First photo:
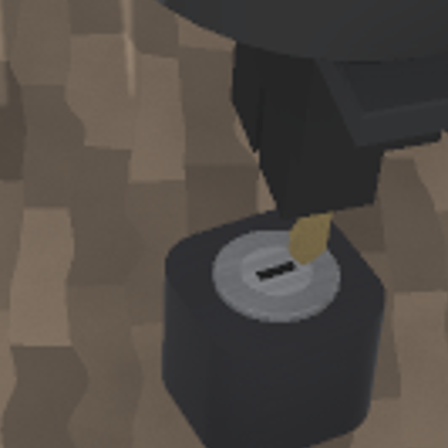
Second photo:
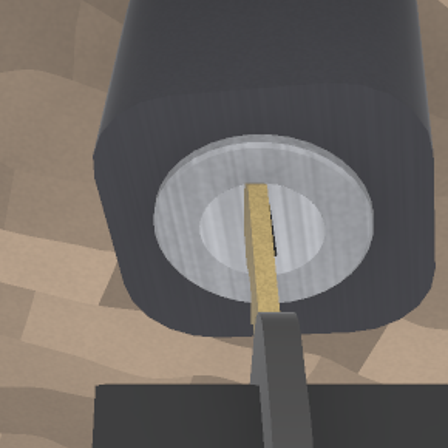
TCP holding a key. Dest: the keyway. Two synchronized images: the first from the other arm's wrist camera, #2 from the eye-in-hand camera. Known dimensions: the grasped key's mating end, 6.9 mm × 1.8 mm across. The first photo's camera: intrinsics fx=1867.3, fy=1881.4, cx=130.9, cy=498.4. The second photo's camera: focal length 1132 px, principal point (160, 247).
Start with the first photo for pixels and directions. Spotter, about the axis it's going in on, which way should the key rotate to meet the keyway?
Counterclockwise

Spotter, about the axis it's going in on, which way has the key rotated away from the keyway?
Clockwise

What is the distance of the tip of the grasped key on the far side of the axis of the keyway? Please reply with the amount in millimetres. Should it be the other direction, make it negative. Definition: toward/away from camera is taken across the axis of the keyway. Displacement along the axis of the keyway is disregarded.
+3

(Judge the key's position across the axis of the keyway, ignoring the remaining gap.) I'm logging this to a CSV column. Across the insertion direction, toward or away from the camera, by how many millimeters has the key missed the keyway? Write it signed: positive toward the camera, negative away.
-3

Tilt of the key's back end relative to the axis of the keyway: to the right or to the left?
Right

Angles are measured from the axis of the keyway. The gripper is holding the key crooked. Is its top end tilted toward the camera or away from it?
toward

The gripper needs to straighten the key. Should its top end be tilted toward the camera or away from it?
away
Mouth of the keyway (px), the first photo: (276, 271)
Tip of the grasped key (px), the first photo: (304, 260)
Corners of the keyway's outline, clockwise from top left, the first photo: (254, 272), (291, 260), (298, 269), (261, 281)
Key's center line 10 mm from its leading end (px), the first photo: (310, 221)
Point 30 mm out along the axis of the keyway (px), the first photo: (288, 135)
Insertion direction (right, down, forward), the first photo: [-0.01, 0.65, 0.76]
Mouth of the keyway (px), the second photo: (262, 230)
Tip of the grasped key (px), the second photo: (253, 190)
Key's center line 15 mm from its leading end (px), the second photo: (263, 301)
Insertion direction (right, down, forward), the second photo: [0.10, -0.69, 0.72]
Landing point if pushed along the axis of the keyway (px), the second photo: (253, 188)
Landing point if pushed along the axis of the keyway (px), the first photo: (304, 261)

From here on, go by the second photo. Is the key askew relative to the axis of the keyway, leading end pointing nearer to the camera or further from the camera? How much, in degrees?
1 degree nearer

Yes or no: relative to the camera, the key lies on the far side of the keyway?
No

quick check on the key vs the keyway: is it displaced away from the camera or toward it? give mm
toward the camera, 6 mm

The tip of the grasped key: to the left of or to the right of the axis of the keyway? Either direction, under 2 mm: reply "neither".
neither

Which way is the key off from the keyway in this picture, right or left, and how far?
Left, 1 mm
